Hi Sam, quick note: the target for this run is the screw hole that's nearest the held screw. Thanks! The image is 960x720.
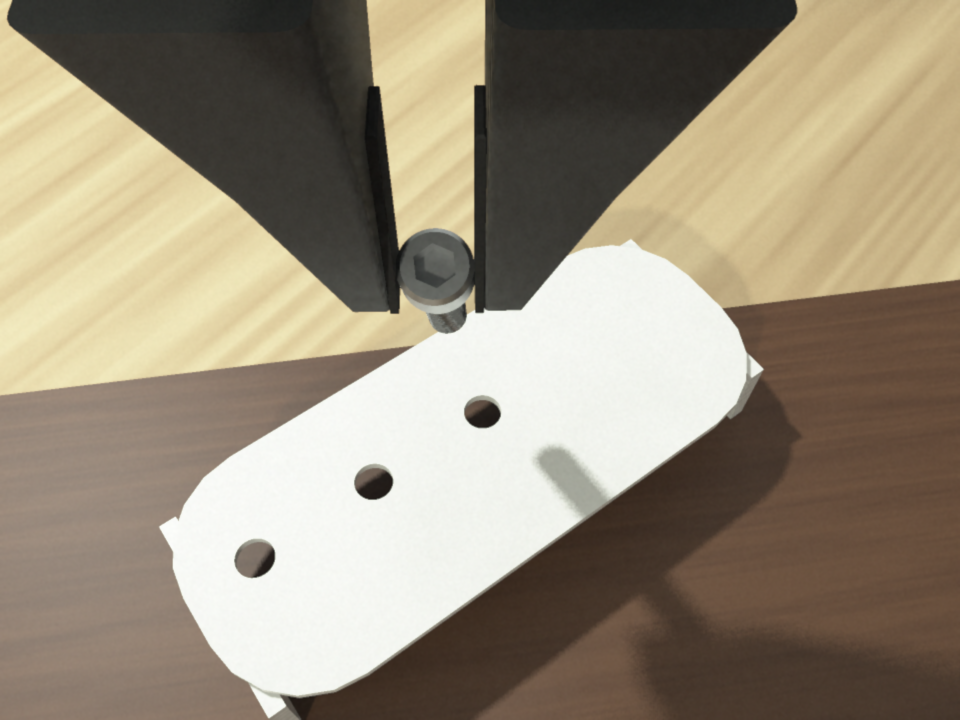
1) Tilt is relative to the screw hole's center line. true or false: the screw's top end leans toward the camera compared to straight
true
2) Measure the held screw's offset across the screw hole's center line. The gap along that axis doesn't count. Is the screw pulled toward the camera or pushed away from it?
pushed
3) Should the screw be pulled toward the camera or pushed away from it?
pulled
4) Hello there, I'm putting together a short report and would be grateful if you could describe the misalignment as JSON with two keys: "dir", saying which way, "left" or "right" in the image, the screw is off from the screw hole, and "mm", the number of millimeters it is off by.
{"dir": "left", "mm": 5.4}
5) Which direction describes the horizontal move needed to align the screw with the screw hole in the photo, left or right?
Right
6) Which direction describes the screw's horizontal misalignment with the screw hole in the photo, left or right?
Left
